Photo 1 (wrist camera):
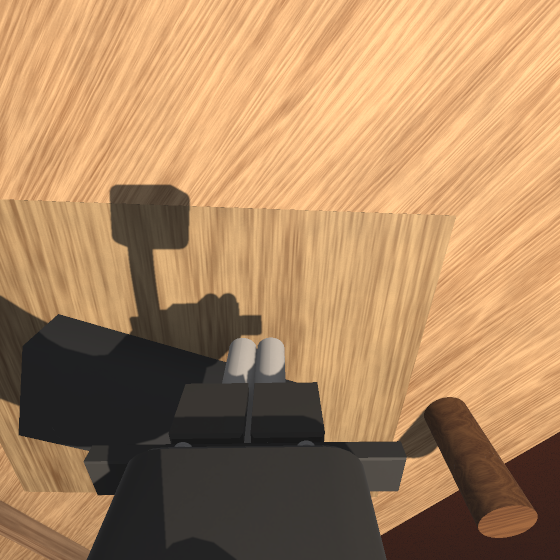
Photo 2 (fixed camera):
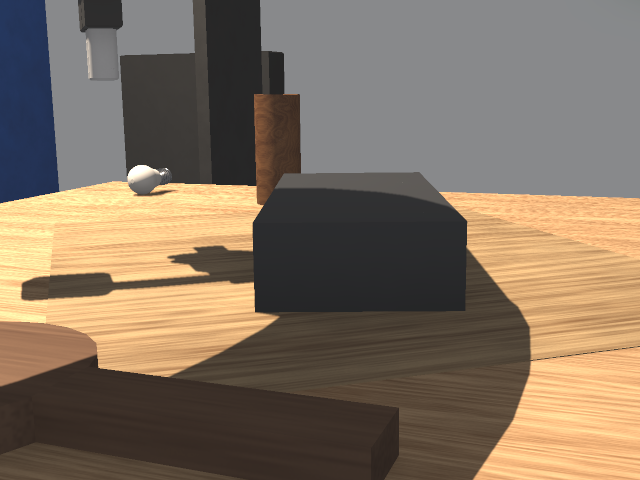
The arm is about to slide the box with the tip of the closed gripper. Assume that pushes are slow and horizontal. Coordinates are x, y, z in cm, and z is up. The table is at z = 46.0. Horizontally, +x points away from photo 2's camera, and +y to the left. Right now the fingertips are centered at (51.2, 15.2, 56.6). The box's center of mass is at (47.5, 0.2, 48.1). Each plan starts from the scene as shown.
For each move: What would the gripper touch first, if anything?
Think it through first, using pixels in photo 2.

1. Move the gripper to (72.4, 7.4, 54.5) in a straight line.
Path of the gripper's tip: (103, 80) to (259, 106)
Height above the table: 10.6 cm to 8.5 cm
After 20.7 cm, a finger hits the cylinder at (256, 94).
Answer: The cylinder

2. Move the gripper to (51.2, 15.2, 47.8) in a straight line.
Path of the gripper's tip: (103, 80) to (112, 223)
Height above the table: 10.6 cm to 1.8 cm
Nothing is in the way.
Answer: Nothing

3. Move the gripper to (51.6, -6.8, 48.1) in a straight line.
Path of the gripper's tip: (103, 80) to (463, 214)
Height above the table: 10.6 cm to 2.1 cm
After 18.1 cm, a finger hits the box at (388, 181).
Answer: The box
